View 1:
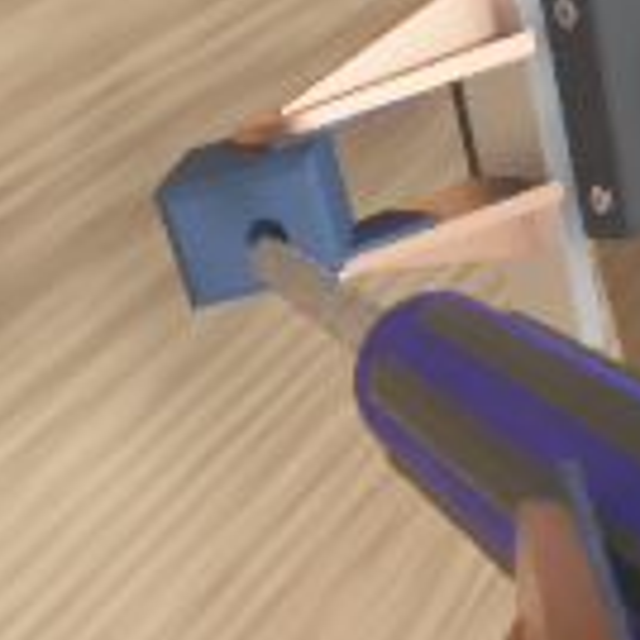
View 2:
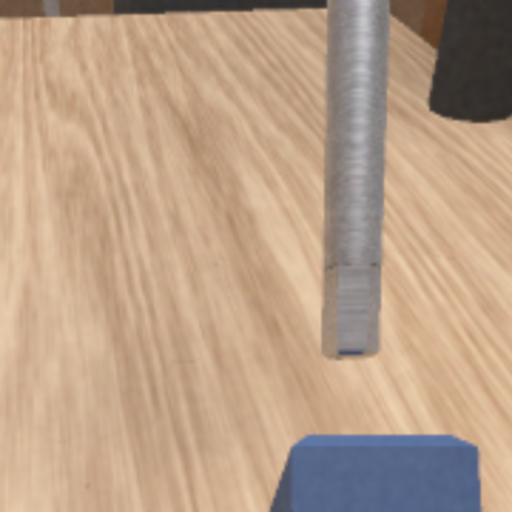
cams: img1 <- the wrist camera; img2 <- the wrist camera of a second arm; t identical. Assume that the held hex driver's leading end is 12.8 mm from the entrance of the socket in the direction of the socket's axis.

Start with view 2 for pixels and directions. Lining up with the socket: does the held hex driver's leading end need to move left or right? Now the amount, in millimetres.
0.3 mm left

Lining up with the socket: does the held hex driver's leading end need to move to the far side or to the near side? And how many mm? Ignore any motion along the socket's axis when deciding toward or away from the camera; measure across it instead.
1.6 mm to the far side

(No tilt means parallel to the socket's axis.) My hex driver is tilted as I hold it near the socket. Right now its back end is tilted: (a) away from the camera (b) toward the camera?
b

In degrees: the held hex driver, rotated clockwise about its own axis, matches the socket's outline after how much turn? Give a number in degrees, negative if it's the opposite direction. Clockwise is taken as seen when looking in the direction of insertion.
-8

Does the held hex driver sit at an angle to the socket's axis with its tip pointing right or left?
Left
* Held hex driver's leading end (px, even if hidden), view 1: (268, 258)
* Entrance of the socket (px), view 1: (266, 241)
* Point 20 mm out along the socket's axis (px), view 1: (253, 272)
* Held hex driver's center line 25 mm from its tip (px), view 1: (310, 288)
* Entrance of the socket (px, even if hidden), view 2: (350, 462)
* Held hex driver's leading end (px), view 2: (349, 356)
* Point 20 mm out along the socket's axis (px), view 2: (345, 309)
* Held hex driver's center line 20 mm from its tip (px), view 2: (354, 178)
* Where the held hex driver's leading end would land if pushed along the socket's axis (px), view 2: (352, 457)
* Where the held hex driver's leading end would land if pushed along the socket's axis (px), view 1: (275, 238)

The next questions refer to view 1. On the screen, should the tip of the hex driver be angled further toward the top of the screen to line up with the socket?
Yes

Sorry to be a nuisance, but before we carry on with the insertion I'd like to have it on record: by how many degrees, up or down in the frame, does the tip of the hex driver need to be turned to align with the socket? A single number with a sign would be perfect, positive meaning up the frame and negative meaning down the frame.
+4°
